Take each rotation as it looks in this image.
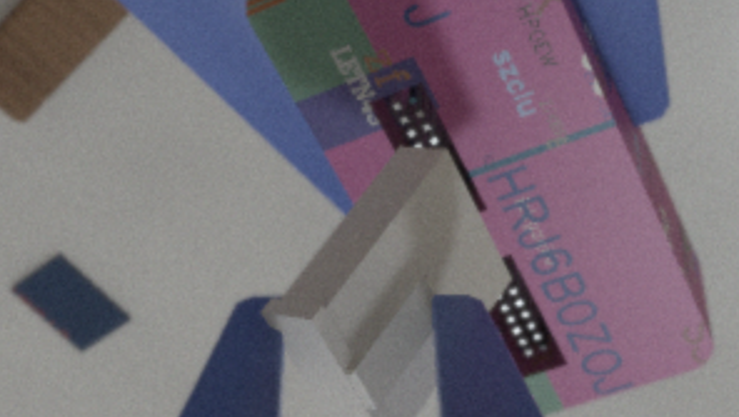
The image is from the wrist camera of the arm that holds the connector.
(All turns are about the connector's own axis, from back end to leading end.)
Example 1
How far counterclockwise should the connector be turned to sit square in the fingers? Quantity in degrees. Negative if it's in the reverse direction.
-29
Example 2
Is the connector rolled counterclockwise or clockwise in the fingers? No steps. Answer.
counterclockwise
